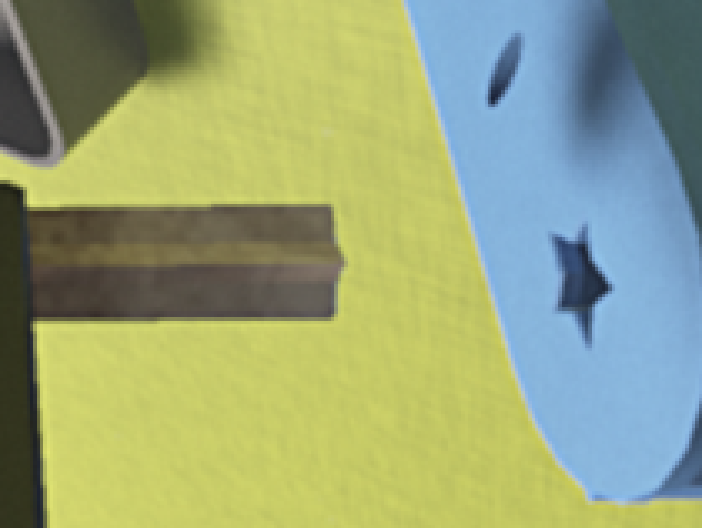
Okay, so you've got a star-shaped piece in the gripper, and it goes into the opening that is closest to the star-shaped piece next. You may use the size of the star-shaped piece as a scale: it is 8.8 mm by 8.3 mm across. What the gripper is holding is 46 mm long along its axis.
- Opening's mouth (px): (576, 278)
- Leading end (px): (331, 260)
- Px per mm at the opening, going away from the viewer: 6.3
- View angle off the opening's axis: 66°
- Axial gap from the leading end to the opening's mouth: 17.0 mm
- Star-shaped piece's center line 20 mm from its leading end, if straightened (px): (69, 270)
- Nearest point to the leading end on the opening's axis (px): (341, 286)
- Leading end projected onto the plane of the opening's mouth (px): (558, 252)
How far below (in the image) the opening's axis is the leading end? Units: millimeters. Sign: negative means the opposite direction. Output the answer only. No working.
-2.0
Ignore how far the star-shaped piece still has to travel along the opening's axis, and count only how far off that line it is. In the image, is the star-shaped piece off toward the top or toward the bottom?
Top
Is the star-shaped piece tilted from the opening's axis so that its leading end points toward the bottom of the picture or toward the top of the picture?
Down
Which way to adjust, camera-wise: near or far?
Near.
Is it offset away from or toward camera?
Away
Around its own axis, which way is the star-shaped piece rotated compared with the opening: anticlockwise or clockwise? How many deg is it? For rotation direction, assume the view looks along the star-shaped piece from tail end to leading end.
Anticlockwise, 5°
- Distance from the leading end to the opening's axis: 3.3 mm
